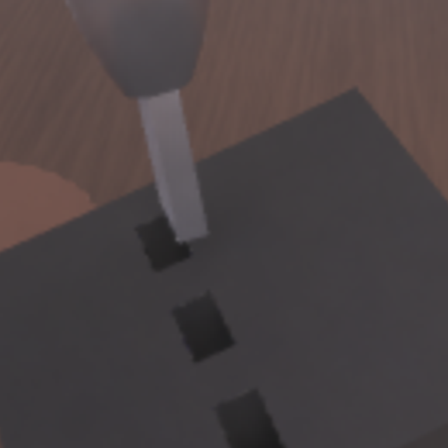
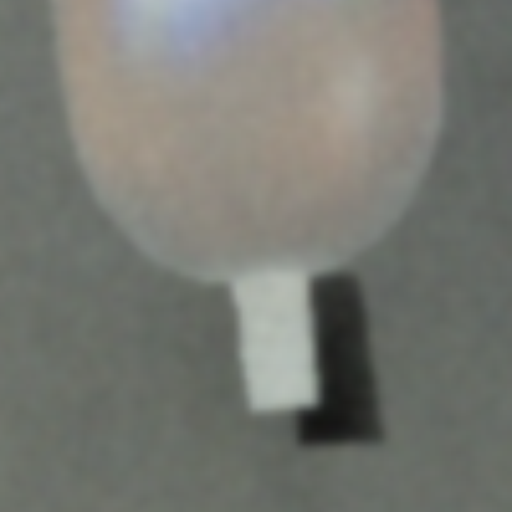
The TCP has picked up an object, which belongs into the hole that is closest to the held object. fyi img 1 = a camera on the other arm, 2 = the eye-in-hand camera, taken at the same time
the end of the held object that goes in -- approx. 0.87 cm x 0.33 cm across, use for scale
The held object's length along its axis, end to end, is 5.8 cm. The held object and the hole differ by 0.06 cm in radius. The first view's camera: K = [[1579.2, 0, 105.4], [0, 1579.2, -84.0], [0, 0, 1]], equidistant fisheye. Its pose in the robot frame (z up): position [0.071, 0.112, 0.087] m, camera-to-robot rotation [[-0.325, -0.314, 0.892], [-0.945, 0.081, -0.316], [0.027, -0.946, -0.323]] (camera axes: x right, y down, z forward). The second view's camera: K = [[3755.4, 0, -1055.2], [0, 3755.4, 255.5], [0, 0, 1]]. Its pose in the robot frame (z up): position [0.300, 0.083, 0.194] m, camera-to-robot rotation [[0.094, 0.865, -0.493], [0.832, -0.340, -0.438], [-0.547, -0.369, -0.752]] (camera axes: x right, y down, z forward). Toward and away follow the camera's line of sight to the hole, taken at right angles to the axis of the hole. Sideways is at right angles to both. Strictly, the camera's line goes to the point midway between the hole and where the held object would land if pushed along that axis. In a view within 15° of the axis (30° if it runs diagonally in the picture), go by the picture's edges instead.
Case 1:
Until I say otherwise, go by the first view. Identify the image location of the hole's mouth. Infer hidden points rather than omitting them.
[163, 240]

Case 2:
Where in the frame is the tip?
[184, 220]

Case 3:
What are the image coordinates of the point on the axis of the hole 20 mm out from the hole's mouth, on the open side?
[95, 96]

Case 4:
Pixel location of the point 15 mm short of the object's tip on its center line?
[159, 102]

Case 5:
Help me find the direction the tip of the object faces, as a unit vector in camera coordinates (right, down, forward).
[0.20, 0.91, 0.36]

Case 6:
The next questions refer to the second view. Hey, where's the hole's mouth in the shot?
[328, 358]

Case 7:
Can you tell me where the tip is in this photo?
[273, 335]

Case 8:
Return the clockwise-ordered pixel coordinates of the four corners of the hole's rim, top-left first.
[273, 277], [358, 272], [385, 441], [298, 445]

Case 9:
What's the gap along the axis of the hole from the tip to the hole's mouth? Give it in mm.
1.8 mm

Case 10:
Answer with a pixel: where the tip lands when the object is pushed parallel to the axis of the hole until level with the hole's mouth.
[268, 349]

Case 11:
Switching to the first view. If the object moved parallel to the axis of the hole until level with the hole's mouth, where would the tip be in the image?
[190, 232]

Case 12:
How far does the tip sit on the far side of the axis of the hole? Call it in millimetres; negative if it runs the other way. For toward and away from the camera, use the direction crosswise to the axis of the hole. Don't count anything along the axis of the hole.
-0.7

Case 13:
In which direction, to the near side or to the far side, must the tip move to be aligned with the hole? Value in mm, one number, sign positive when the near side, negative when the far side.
-0.7

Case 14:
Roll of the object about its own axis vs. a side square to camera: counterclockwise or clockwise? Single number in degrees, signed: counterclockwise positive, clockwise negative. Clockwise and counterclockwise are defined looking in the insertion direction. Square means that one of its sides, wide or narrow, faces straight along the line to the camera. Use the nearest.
7

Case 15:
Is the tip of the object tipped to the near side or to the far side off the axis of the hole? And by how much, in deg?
0 degrees

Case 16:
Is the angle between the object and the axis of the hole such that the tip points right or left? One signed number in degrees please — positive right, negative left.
-10

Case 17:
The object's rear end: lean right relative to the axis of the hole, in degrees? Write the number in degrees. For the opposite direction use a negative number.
10

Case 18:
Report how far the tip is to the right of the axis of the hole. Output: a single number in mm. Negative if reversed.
3.1

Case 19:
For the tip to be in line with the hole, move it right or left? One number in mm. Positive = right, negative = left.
-3.1

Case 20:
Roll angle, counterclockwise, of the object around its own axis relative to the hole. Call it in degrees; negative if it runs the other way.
0

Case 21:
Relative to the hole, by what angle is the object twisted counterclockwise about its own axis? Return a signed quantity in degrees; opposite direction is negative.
0
